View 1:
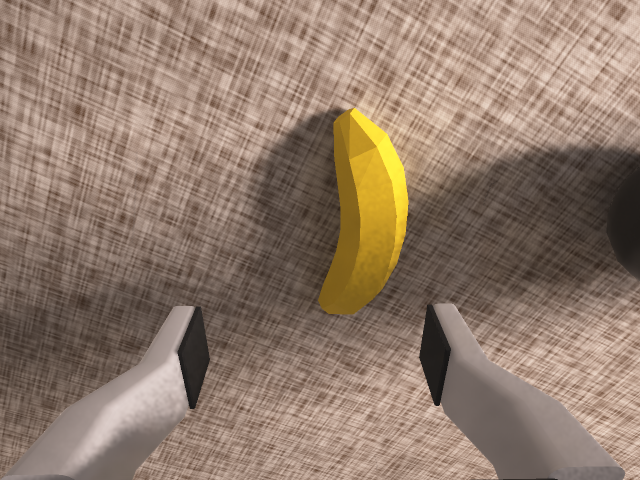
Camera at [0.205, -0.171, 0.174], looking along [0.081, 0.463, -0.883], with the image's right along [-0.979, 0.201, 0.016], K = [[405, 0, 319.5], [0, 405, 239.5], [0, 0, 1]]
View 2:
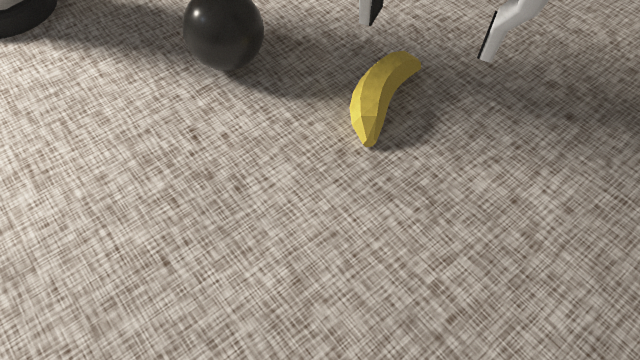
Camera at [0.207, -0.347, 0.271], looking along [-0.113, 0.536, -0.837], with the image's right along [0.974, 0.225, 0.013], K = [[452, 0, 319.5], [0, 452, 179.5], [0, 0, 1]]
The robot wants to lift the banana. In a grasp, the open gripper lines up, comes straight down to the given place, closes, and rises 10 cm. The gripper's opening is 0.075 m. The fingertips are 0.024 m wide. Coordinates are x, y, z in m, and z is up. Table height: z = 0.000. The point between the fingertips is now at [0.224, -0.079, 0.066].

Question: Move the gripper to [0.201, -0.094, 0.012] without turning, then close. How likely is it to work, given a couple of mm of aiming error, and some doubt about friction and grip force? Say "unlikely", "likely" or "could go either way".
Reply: could go either way

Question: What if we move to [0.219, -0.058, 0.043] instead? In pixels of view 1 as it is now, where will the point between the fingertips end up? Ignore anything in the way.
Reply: [336, 331]

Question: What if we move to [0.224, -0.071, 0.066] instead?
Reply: [319, 348]

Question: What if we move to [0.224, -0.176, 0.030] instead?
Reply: [249, 20]

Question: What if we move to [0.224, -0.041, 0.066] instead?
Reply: [334, 405]
